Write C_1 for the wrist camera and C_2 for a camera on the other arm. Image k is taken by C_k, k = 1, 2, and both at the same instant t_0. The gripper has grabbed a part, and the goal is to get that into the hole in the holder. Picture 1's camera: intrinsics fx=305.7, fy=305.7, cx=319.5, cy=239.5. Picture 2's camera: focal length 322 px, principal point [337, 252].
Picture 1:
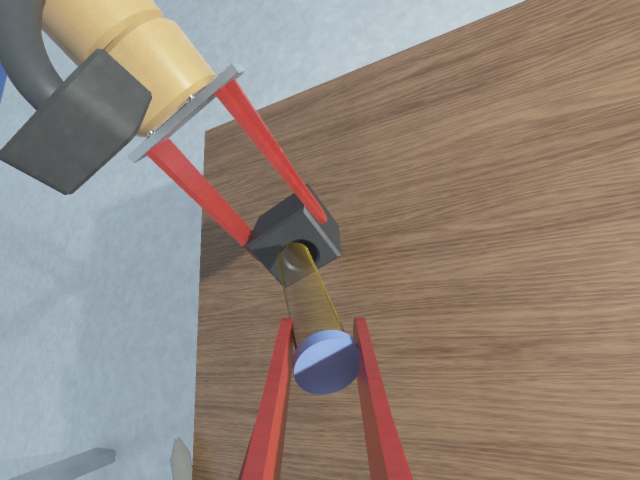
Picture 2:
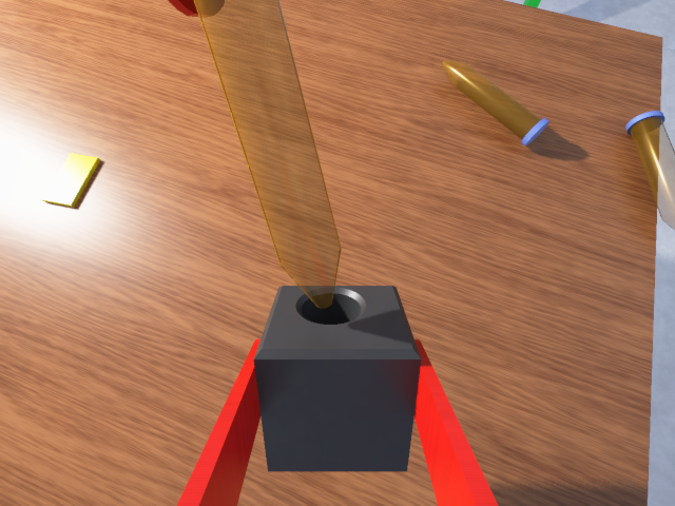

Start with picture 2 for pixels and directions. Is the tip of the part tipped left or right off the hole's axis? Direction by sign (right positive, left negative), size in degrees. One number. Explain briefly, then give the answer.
Tip at [324, 304]
50 mm back along its center line: [285, 166]
If it were straight, that would be at [322, 163]
The difference has a component of 37.8 px left
At about 3.25 px/mm, that's 37.8 / 3.25 = 11.6 mm
Its rear end leans asin(11.6 / 50) = 13° that way, so its tip points right
Answer: 13
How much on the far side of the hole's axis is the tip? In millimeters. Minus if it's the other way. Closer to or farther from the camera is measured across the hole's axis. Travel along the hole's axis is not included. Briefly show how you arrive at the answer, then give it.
Picture 2: tip at [324, 304], hole at [330, 304]
Picture 1: tip at [290, 246], hole at [301, 255]
Let g be the gap along the axis, d the offset away from picture 2's camera, and s the offset to the right in picture 2
s ≈ -2.4 mm
In picture 2 it looks -0.1 mm out along the axis: 0.85 g + 0.53 d + 0.01 s = -0.1
In picture 1 it looks -8.6 mm across the axis (right is positive): 0.71 d - 0.71 s = -8.6
Solving: g = 9.0 mm, d = -14.5 mm
Answer: -14.5
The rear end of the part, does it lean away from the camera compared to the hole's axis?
yes
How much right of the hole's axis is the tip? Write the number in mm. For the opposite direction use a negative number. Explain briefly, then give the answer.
Tip at [324, 304], hole at [330, 304]
Gap along the axis ≈ 9.0 mm
Pushed straight in, it lands at [325, 325]
Its miss has a component of 6.2 px left
Scale that way ≈ 2.53 px/mm
Offset = 6.2 / 2.53 = 2.5 mm
Answer: -2.5
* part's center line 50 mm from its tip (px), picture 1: [300, 279]
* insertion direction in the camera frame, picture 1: [0.01, -0.46, 0.89]
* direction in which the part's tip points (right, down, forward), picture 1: [-0.21, -0.36, 0.91]
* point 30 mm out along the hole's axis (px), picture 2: [330, 236]
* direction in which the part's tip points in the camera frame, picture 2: [0.23, 0.91, 0.33]
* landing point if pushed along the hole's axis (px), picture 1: [291, 240]
